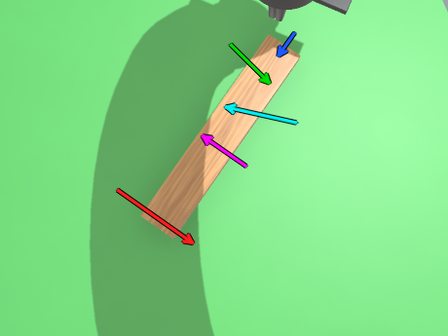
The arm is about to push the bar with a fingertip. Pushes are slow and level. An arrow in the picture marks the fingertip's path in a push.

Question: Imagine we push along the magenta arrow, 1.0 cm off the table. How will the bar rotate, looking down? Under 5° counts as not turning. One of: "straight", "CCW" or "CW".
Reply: CW
